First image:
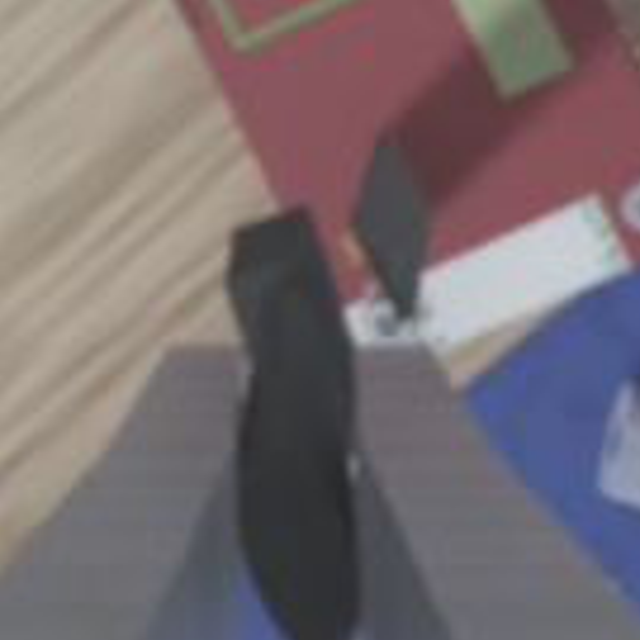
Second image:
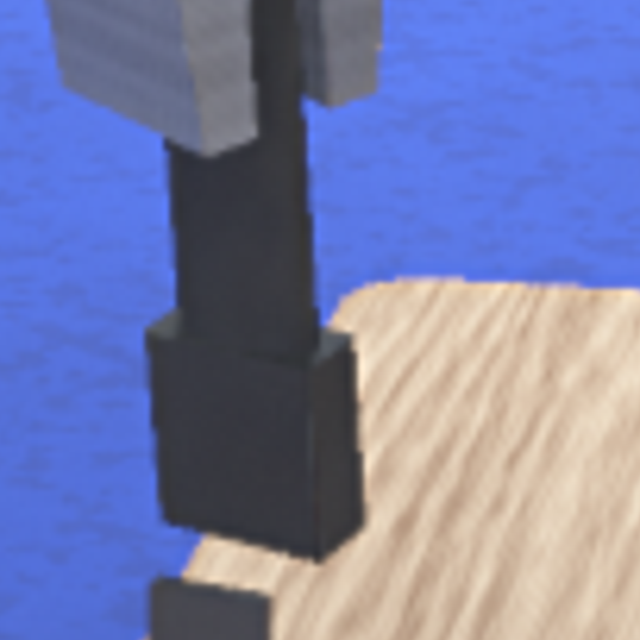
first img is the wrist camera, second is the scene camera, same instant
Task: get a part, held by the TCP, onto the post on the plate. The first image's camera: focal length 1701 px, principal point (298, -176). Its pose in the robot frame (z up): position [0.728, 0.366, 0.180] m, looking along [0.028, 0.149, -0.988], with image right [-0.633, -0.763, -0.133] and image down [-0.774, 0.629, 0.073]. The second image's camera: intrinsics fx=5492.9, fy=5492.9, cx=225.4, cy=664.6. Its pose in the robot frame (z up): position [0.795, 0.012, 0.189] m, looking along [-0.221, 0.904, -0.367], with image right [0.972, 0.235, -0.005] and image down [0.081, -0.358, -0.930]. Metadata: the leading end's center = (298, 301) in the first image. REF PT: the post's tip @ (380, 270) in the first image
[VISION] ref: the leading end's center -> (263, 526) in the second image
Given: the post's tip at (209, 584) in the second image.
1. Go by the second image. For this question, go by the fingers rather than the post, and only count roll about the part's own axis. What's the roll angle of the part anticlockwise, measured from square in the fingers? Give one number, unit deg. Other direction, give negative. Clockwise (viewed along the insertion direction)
19

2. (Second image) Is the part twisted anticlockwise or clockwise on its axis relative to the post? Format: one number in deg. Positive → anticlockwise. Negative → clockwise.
-8

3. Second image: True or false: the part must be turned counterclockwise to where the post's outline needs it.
True

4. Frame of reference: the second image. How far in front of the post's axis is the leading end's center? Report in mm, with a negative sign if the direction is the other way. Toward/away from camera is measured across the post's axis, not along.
-6

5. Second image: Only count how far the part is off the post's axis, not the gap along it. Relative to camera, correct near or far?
Near

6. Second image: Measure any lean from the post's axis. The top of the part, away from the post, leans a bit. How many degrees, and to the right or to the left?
4° to the left

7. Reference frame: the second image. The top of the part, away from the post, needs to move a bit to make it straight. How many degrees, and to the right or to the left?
4° to the right

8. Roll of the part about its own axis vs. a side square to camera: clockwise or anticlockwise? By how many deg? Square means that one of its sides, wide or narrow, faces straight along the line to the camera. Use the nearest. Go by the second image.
36 degrees clockwise

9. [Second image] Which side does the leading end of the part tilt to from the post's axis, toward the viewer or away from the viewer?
Away

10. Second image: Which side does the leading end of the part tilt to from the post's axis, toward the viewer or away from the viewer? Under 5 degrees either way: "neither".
Away
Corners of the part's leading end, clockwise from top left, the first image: (230, 227), (308, 201), (367, 374), (288, 400)
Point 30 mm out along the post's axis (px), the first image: (344, 414)
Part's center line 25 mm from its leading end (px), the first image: (298, 399)
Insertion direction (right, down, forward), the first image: [0.13, -0.07, 0.99]
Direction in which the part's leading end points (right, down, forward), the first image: [0.00, 0.00, 1.00]
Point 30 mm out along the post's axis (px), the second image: (207, 220)
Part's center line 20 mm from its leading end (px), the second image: (246, 301)
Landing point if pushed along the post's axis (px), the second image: (263, 559)
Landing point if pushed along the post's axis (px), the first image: (302, 289)
